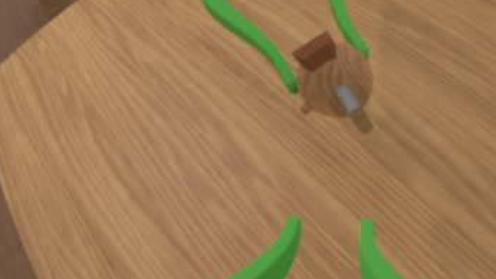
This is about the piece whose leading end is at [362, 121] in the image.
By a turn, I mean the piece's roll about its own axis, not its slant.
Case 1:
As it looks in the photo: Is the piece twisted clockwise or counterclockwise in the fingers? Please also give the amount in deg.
16.1 degrees counterclockwise
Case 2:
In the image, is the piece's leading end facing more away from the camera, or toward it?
toward
